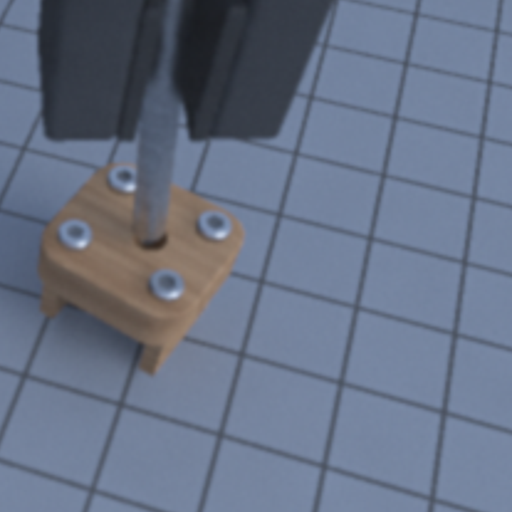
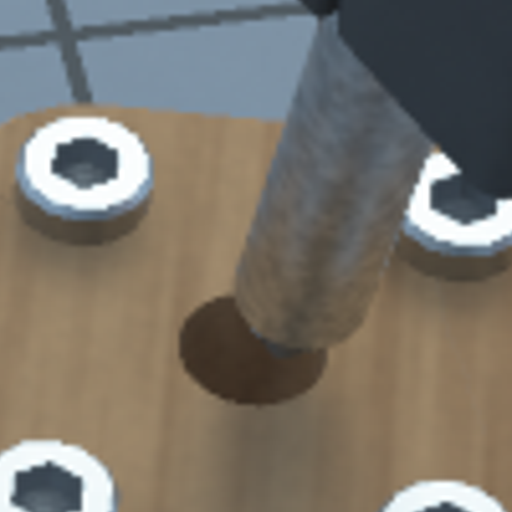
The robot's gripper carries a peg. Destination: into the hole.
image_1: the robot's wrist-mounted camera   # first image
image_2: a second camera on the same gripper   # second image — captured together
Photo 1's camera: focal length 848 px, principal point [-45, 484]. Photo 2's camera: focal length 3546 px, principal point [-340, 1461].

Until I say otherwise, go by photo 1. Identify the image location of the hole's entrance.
[150, 237]

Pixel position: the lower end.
[147, 240]

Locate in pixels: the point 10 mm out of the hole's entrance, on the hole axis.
[163, 191]

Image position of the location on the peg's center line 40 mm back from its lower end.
[169, 15]

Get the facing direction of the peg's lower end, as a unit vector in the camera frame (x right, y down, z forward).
[0.14, 0.42, 0.90]

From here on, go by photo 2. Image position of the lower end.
[282, 345]

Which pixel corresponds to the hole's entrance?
[253, 348]

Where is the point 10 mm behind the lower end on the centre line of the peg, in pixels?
[345, 172]

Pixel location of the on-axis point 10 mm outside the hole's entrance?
[291, 154]

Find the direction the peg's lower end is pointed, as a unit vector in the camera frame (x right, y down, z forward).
[-0.07, 0.34, 0.94]

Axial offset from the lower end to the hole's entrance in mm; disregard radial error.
0.2 mm

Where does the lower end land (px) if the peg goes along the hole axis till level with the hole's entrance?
[281, 349]

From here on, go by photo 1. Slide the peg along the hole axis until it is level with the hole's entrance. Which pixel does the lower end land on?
[147, 241]

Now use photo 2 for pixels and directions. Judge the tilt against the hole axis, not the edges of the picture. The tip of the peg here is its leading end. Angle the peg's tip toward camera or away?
toward

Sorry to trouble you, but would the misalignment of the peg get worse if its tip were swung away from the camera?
Yes

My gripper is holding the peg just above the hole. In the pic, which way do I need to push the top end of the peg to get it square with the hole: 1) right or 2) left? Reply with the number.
2

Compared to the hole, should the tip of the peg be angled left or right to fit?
Right.
